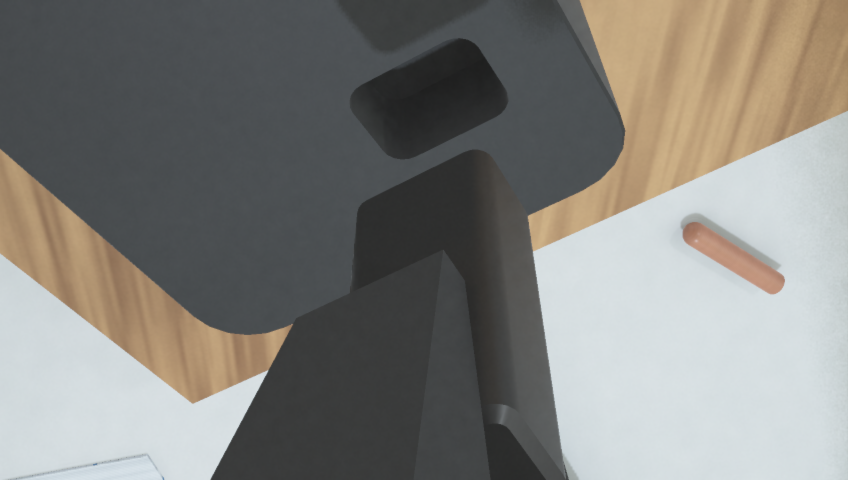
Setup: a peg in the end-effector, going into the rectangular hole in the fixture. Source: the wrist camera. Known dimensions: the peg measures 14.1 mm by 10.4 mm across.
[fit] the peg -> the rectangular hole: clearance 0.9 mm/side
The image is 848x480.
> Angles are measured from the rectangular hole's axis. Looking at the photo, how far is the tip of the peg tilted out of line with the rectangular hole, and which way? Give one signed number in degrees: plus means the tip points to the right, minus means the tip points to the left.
4°
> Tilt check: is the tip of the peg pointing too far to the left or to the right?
right
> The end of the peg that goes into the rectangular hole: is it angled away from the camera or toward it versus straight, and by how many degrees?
Away from the camera, 11°
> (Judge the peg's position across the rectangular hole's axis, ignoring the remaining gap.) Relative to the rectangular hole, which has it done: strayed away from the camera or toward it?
toward
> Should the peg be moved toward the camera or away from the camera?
away from the camera
